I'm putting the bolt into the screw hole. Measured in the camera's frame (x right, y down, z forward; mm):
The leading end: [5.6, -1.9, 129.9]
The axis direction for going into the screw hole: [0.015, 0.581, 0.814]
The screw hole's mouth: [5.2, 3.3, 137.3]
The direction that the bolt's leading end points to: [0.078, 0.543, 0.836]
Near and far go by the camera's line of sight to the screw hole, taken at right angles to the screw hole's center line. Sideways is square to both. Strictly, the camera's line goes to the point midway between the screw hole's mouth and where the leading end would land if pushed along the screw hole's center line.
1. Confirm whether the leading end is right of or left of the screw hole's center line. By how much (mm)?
0.6 mm right
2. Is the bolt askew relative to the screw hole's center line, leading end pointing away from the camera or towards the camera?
Away
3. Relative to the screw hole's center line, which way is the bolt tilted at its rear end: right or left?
Left
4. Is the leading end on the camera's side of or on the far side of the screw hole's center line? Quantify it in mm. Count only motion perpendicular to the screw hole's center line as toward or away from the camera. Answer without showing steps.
0.1 mm to the camera's side
